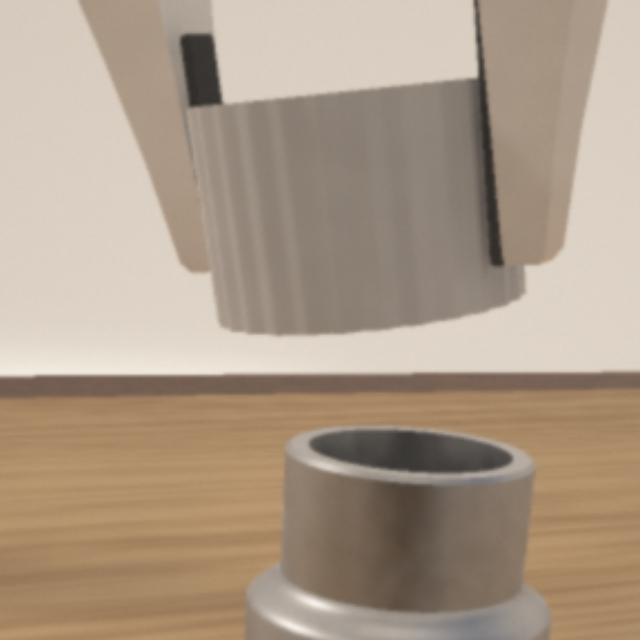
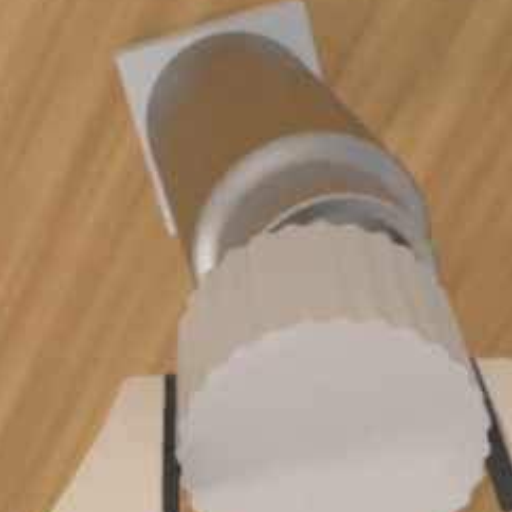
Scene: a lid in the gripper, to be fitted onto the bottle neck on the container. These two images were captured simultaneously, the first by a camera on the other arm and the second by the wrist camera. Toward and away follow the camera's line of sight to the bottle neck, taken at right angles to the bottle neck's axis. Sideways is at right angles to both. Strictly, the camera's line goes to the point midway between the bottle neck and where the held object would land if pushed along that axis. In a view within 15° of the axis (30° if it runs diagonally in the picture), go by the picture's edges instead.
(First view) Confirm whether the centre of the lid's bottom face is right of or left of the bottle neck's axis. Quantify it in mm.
Left, 5 mm

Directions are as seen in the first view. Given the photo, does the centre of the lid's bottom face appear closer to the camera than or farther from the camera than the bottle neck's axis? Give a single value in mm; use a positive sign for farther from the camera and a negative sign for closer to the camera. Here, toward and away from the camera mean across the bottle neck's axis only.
3

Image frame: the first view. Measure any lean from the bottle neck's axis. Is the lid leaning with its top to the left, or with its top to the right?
Top to the left

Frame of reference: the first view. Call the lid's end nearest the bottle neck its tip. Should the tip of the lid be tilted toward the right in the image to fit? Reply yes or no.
no

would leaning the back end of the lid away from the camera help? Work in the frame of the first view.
yes

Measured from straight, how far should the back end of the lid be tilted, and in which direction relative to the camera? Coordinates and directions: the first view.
3°, away from the camera
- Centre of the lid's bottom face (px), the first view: x=371, y=305
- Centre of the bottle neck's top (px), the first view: x=411, y=449
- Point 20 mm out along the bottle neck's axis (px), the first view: x=426, y=256
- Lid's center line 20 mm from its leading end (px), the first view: x=351, y=100
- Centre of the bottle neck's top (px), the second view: x=339, y=296
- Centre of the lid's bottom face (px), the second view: x=315, y=346
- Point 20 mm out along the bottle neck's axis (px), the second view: x=377, y=360
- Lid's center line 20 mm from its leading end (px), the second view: x=332, y=447
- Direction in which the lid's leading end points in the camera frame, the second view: [-0.03, -0.55, 0.84]
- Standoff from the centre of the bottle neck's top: 14 mm
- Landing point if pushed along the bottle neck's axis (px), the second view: x=292, y=301
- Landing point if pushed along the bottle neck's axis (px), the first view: x=363, y=440

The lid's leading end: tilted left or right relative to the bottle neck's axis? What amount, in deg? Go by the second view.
Right, 9 degrees
